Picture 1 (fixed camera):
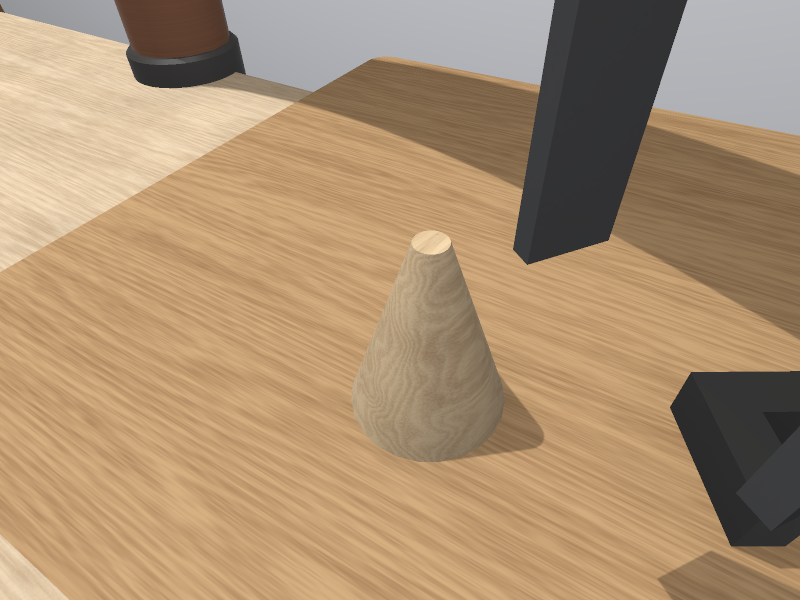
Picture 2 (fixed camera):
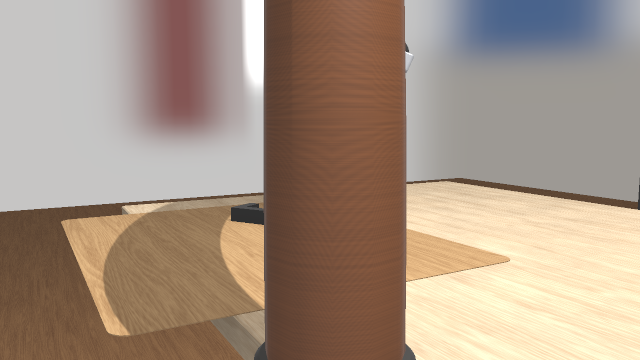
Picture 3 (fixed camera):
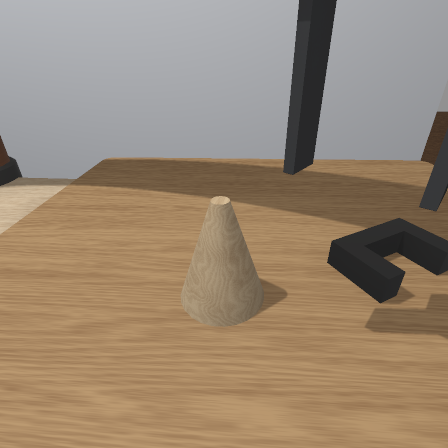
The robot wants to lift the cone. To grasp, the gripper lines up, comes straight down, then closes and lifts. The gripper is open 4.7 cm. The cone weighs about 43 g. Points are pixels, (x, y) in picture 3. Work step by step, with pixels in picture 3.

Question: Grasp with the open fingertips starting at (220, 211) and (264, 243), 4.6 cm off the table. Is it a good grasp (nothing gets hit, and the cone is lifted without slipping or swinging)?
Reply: Way in: clear.
The fingers overlap it by 1.7 cm from their tips.
They meet a corner or a slope.
That's too steep for friction to hold.
Answer: No.
